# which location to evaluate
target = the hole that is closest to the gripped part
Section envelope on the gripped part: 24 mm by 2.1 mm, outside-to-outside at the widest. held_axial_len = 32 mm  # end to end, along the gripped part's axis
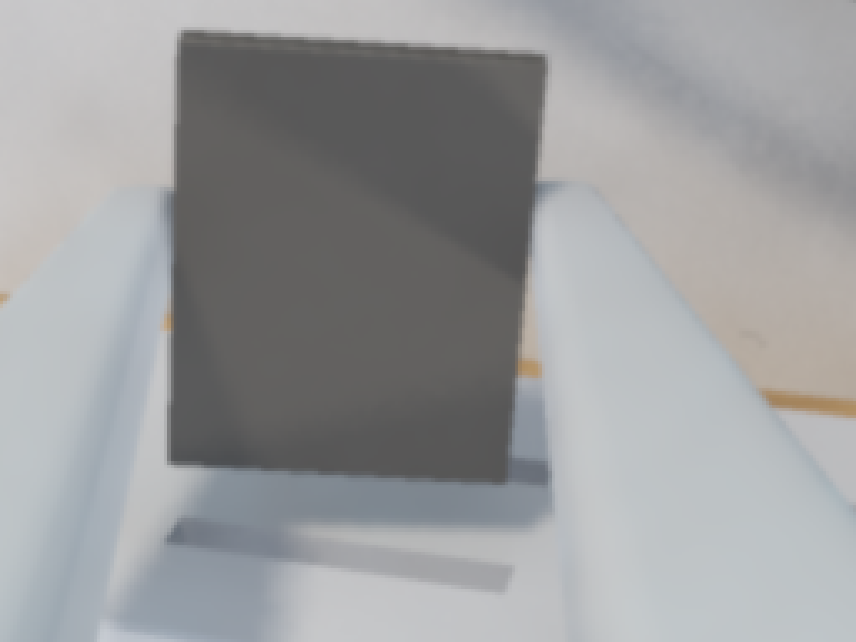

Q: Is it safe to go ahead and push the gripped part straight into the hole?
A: Not yet. Swing the gripped part's back end 4° left, pivoting on its leading end. Twist it 15° clockwise, as seen from its back end. Then slide it straight in.
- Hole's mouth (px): [337, 554]
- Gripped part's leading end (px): [337, 468]
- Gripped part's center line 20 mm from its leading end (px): [353, 213]
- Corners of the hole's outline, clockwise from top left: [180, 516], [515, 566], [504, 594], [163, 542]
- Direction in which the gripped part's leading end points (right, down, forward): [-0.07, 0.92, 0.39]
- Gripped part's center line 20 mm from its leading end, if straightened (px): [333, 211]
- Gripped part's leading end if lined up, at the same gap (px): [336, 471]
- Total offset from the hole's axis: 0.4 mm
